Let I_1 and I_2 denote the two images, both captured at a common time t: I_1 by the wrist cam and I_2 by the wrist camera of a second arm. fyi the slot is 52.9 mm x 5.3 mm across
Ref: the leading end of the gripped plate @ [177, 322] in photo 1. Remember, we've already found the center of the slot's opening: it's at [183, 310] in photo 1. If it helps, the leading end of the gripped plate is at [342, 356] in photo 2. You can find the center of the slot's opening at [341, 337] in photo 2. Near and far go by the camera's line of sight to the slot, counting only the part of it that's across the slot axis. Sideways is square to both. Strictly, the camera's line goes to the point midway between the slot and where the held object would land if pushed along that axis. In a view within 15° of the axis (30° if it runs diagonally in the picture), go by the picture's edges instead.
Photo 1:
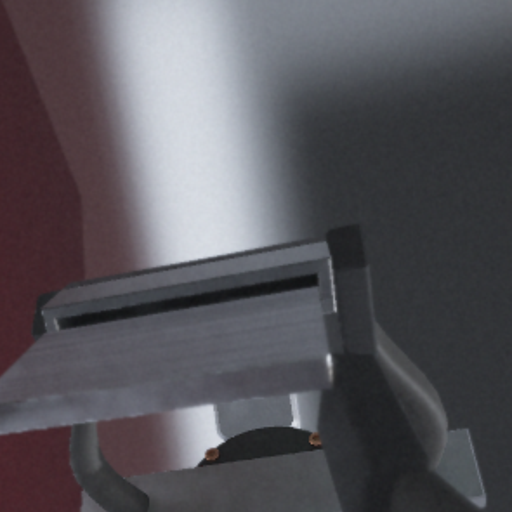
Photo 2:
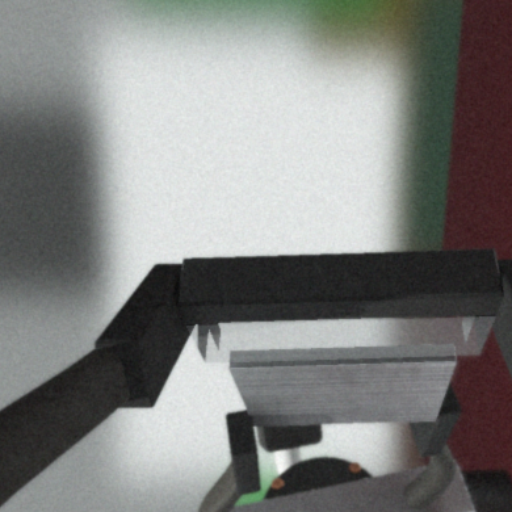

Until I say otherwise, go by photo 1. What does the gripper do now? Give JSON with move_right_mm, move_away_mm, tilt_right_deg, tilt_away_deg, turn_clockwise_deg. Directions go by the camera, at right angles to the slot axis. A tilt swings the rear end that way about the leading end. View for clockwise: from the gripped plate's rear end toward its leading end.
{"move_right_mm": 0.0, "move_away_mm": 0.0, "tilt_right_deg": 0, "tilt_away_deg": 0, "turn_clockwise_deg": 0}

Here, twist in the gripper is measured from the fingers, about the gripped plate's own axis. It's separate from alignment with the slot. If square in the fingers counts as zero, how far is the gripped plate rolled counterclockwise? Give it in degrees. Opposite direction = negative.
12
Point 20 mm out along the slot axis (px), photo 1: [169, 340]
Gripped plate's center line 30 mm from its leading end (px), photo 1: [152, 377]
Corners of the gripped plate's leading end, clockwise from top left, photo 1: [44, 332], [318, 286], [321, 311], [51, 355]
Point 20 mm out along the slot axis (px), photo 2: [343, 376]
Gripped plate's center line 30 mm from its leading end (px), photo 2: [344, 404]
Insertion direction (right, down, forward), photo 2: [-0.02, -0.51, -0.86]
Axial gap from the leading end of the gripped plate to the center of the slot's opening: 8.8 mm
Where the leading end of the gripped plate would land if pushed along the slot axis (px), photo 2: [341, 337]
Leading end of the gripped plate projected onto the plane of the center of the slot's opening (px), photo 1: [183, 310]

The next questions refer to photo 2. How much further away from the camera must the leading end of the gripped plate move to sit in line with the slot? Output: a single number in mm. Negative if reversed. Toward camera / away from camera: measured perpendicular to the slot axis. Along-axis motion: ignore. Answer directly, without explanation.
0.0
